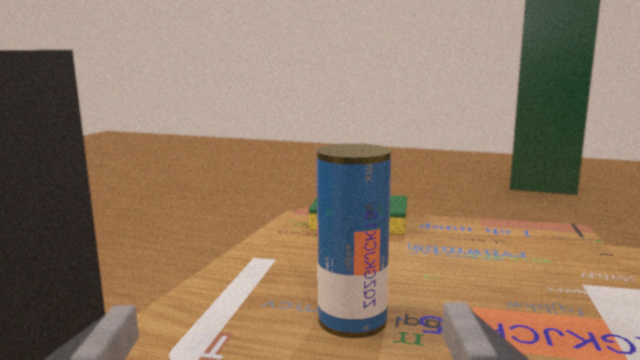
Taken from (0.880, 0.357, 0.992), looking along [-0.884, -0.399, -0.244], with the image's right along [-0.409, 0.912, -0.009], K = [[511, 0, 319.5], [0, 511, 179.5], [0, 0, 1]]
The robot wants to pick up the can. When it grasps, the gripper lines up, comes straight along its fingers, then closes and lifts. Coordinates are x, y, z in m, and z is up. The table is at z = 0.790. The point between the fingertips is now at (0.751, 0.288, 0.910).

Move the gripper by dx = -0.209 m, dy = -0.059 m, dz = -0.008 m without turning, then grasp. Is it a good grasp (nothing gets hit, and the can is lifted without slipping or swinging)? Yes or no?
Yes
